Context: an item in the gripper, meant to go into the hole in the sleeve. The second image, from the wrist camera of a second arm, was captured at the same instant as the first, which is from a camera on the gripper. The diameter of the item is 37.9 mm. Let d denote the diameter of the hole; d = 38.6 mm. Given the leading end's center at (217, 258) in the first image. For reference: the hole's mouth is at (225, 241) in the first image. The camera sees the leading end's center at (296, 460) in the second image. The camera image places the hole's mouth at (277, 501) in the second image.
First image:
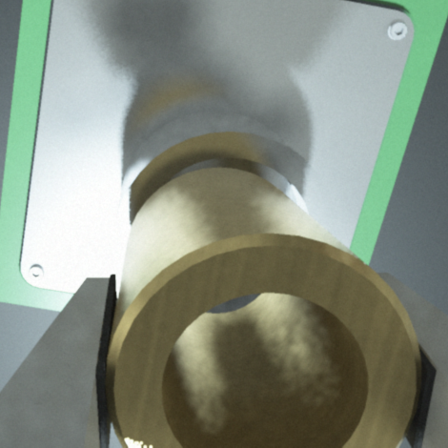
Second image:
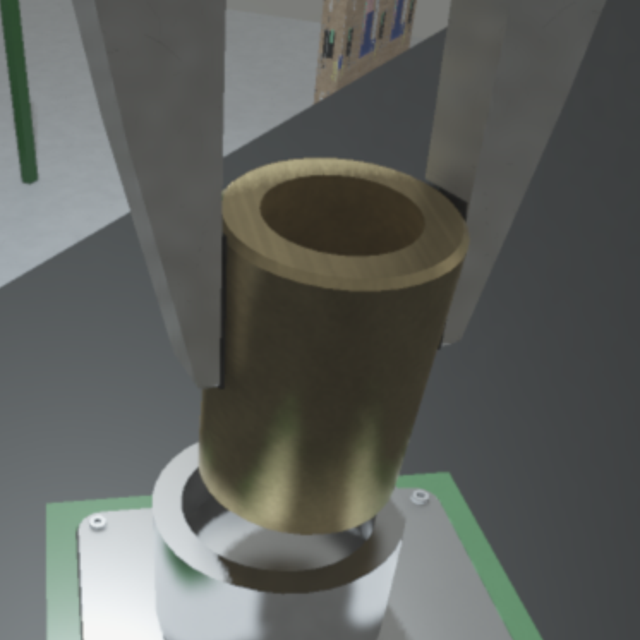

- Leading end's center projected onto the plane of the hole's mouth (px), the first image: (212, 240)

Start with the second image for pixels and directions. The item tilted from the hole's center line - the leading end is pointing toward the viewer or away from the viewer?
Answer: Away

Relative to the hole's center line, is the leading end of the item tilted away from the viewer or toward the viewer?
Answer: Away

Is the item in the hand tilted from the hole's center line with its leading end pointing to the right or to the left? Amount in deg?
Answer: Left, 3 degrees

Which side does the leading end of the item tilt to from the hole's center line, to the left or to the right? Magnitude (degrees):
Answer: Left, 3 degrees
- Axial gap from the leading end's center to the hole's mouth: 10 mm

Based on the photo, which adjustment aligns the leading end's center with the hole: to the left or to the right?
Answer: Left
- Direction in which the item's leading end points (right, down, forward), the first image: [0.00, -0.19, 0.98]
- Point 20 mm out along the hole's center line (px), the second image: (286, 418)
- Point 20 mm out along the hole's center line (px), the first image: (238, 281)

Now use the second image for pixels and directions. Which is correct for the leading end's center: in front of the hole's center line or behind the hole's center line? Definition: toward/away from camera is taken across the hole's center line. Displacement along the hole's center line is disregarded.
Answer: Behind
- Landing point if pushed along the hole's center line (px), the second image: (292, 499)

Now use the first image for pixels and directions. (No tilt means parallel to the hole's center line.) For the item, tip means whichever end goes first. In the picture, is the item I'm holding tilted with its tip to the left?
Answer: Yes

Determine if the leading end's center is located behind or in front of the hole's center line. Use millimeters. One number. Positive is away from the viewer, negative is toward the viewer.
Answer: -1

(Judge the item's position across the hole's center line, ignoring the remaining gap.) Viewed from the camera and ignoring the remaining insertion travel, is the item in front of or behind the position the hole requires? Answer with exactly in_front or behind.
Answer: in_front
